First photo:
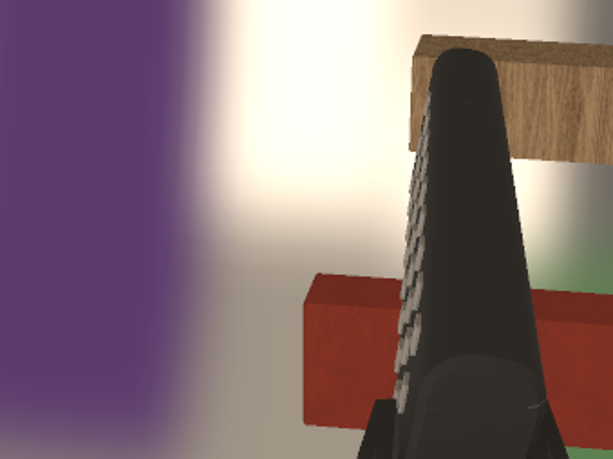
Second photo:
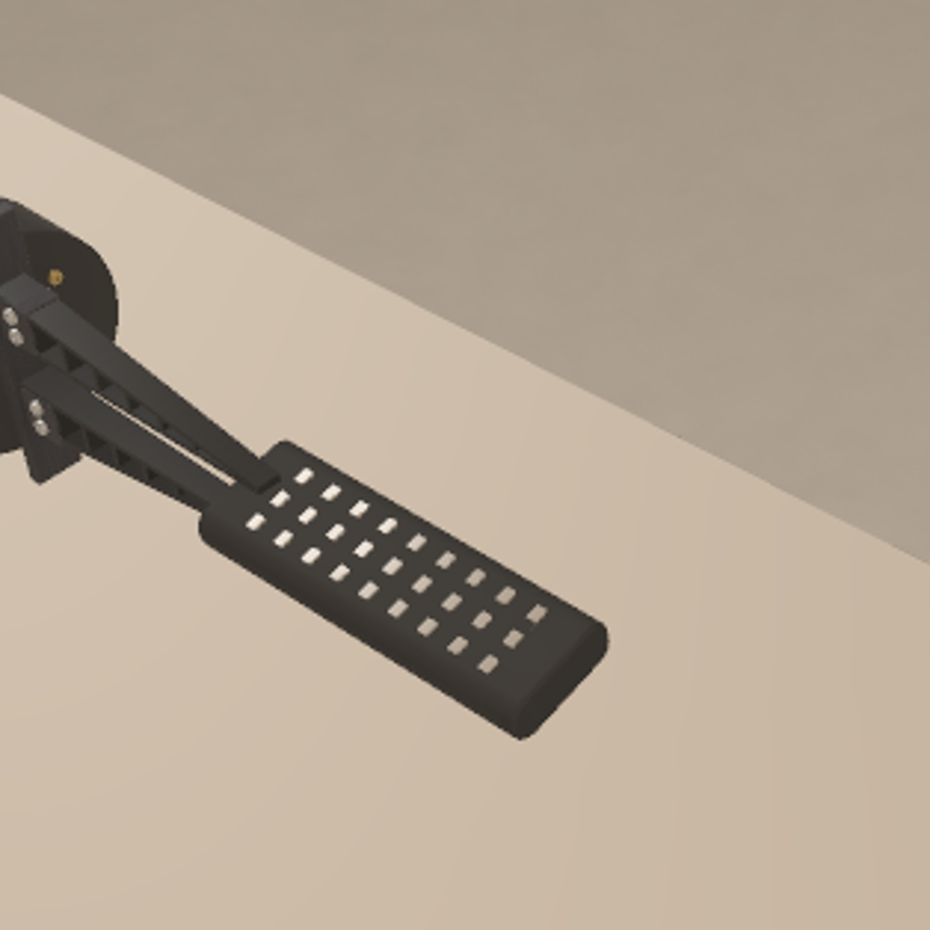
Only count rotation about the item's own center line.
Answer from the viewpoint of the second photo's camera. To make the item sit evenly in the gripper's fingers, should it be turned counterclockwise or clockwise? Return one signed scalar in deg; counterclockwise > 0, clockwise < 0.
-12
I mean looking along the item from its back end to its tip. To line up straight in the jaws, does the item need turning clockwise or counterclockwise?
Counterclockwise
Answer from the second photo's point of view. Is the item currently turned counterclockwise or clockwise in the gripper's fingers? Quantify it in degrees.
Counterclockwise, 12°
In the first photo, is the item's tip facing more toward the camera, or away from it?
Away
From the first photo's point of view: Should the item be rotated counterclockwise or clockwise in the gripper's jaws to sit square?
Counterclockwise
